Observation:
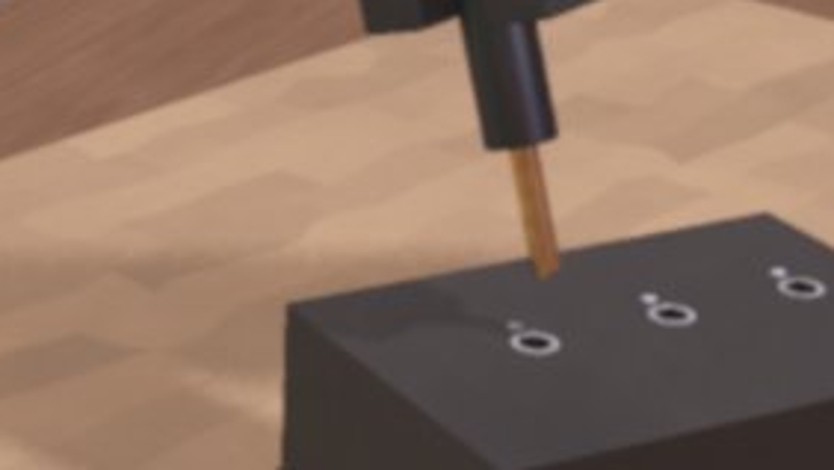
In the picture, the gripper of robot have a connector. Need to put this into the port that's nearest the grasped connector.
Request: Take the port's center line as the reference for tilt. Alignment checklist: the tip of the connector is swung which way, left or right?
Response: right

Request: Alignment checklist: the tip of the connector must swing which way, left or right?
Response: left

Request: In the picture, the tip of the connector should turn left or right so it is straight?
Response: left

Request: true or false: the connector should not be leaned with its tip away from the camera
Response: false

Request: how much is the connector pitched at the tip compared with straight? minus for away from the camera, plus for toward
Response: +9°

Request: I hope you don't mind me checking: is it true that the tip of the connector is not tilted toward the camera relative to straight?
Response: No

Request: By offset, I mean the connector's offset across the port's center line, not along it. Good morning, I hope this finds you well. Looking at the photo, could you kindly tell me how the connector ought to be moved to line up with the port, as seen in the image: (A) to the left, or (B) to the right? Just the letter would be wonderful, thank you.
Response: A

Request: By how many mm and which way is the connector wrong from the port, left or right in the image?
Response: 1.2 mm right

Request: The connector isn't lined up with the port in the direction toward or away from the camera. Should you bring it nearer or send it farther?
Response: Nearer

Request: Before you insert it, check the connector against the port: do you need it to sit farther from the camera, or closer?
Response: Closer
